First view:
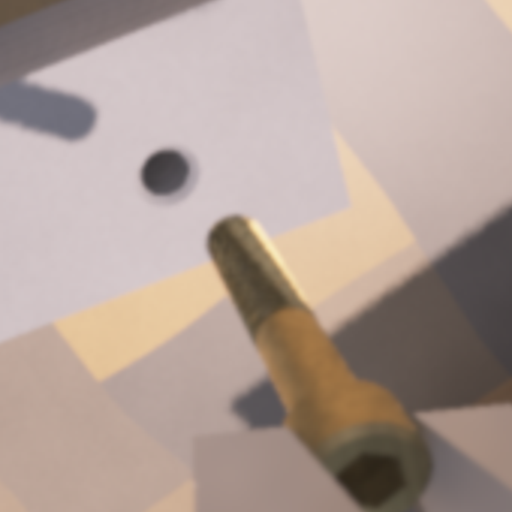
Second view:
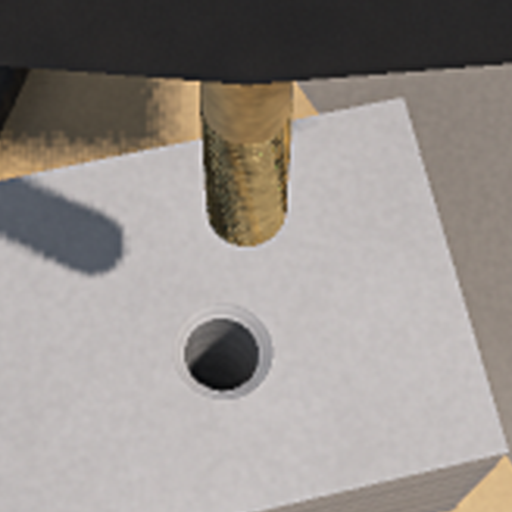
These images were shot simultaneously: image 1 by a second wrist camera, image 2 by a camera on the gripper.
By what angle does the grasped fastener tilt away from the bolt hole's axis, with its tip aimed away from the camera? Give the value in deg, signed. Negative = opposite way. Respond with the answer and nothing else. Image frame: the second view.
+1.5
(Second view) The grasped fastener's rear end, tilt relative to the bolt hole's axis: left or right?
left
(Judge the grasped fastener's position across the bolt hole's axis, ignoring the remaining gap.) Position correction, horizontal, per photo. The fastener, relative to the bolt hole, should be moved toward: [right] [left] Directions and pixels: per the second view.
Right
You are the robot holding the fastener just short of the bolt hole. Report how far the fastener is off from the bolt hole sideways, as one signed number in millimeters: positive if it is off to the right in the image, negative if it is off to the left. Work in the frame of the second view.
-1 mm
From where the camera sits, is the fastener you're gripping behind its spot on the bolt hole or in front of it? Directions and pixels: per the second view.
Behind
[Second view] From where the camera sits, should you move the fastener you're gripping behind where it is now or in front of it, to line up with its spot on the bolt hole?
In front
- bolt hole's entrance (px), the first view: [166, 175]
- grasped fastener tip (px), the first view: [232, 238]
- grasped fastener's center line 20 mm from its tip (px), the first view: [300, 357]
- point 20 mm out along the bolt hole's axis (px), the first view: [226, 253]
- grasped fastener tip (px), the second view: [246, 210]
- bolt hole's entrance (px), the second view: [222, 351]
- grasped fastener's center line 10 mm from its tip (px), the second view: [246, 151]
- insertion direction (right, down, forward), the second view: [-0.09, 0.31, 0.95]
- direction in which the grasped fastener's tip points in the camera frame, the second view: [0.00, 0.30, 0.95]
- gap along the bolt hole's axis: 2.3 cm
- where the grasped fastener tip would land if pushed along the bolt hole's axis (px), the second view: [219, 315]
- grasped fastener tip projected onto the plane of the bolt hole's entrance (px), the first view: [163, 152]
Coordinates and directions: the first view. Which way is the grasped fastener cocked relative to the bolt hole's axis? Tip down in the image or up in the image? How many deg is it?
up, 0.9°
